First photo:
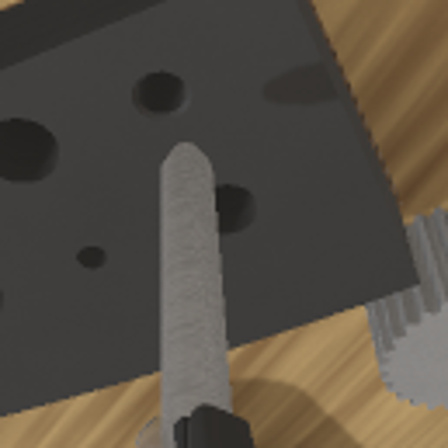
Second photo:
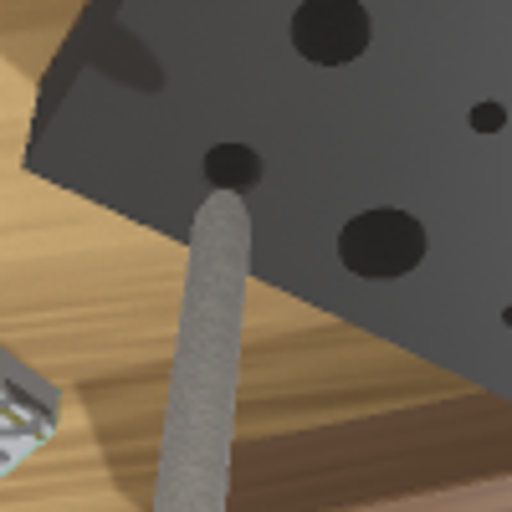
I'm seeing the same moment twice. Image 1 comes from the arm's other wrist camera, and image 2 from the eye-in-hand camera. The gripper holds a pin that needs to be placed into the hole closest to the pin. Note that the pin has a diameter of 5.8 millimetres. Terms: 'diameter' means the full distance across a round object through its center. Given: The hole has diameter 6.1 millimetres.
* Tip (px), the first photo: (185, 155)
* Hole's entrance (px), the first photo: (161, 95)
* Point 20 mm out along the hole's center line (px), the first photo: (162, 197)
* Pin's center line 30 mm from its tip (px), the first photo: (193, 329)
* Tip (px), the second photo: (225, 203)
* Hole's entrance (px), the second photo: (230, 168)
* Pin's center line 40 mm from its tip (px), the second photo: (189, 503)
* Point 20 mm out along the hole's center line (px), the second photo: (229, 282)
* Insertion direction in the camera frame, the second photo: [0.02, -0.67, 0.75]
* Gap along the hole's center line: 10.7 mm
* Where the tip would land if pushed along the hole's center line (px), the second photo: (225, 145)
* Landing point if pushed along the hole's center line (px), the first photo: (184, 104)

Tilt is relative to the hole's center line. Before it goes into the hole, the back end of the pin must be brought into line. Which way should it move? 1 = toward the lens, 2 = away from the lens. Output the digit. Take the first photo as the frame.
2

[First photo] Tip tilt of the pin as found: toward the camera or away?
As found, the tip is tilted 4° away from the camera.

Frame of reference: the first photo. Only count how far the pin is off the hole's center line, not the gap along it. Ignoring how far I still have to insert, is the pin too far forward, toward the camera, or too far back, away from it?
It's too far back.

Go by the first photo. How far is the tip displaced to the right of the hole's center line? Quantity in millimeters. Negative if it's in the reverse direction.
2.7

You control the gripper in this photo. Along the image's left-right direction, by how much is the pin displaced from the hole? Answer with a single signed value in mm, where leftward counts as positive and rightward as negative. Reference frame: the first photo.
-2.7 mm

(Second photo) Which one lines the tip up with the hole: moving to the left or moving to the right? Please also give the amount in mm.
Right, 0.5 mm
